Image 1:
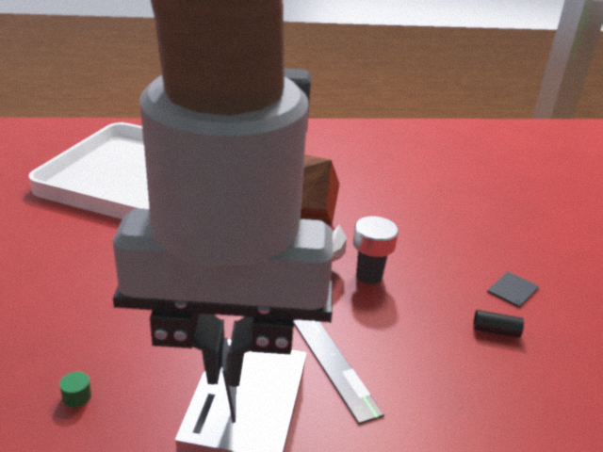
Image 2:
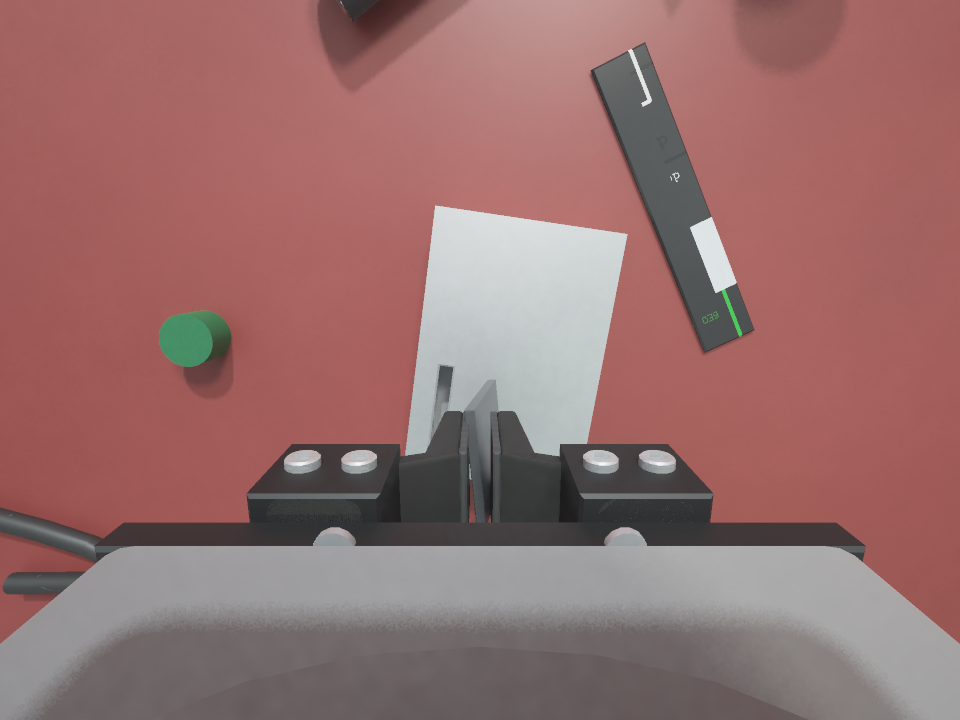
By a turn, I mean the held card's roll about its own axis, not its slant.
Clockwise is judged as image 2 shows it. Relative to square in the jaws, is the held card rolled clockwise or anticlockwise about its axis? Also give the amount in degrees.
Anticlockwise, 5.9 degrees
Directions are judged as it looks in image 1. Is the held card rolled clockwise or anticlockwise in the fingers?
Anticlockwise
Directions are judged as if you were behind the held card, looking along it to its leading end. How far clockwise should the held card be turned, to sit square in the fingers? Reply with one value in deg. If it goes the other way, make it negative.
5.9
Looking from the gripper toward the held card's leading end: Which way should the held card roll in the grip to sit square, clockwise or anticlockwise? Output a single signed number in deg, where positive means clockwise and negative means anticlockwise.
5.9
